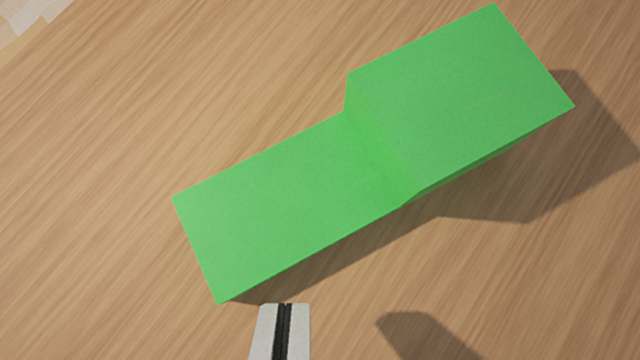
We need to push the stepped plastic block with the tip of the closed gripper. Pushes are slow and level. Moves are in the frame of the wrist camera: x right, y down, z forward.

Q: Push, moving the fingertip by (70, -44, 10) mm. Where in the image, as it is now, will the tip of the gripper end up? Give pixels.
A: (530, 141)

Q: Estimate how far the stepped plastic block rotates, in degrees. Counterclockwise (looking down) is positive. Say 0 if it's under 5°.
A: 0
